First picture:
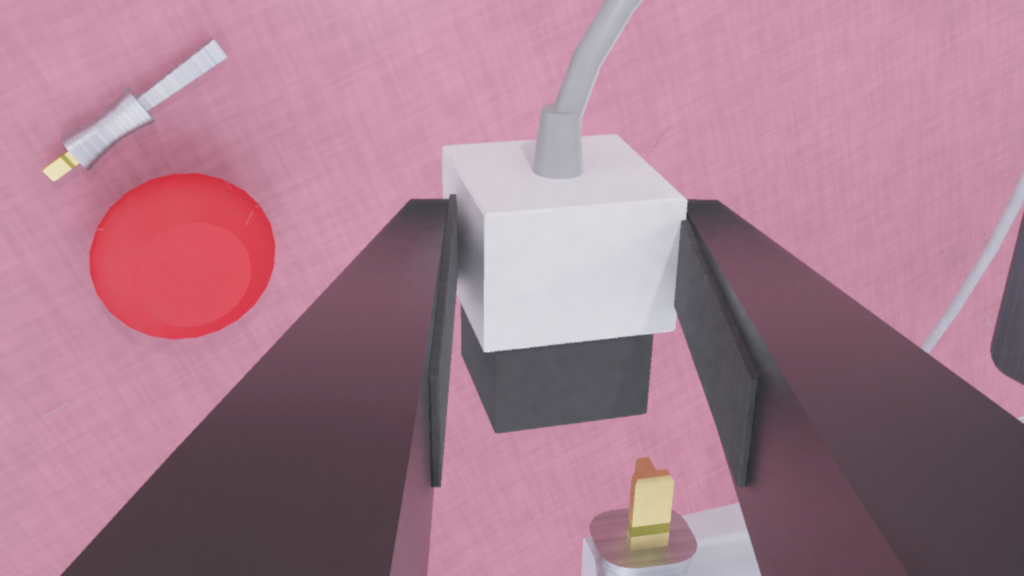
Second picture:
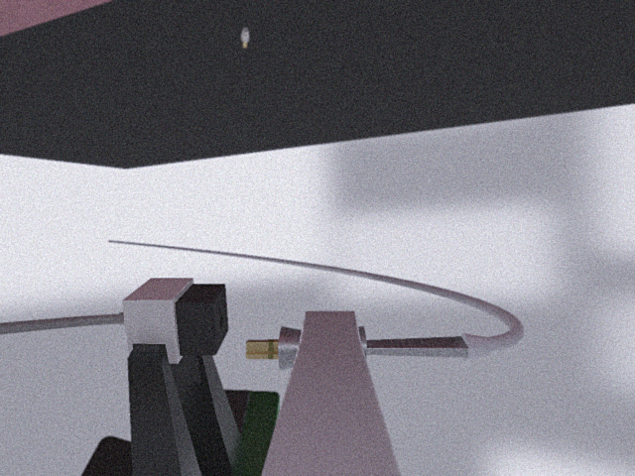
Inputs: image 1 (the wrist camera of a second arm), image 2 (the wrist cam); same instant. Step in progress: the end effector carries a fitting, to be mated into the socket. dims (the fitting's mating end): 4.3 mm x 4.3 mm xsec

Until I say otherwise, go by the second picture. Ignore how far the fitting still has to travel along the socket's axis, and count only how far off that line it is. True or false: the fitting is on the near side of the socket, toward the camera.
True
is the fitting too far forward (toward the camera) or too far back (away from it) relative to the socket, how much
too far forward, 7.2 mm
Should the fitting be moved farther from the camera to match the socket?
Yes
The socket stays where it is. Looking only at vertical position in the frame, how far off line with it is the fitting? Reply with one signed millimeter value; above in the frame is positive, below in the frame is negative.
-8.3 mm
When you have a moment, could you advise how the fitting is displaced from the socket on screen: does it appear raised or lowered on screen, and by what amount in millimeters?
Lowered, 8.3 mm
